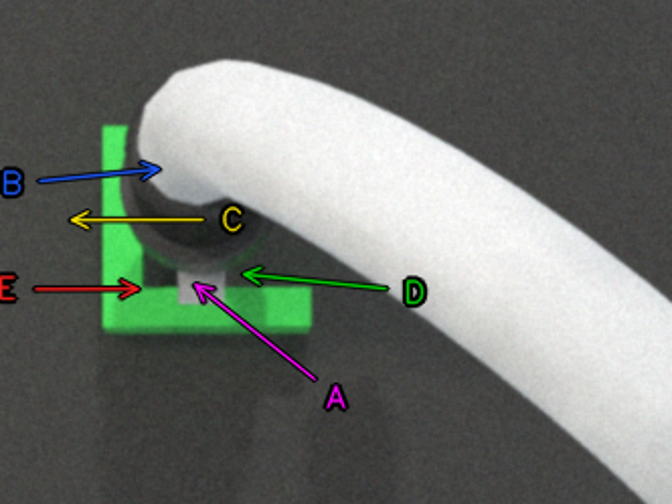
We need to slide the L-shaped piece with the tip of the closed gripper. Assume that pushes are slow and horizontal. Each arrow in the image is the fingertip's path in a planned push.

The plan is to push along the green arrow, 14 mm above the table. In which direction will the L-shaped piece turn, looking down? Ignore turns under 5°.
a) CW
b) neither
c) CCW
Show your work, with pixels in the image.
The push goes from (386, 288) to (244, 274).
In the image, it goes mostly left.
The center of mass is at (170, 267).
The push's line passes through the center of mass.
Pushing left, through the center of mass, slides it with almost no turn.
Answer: b
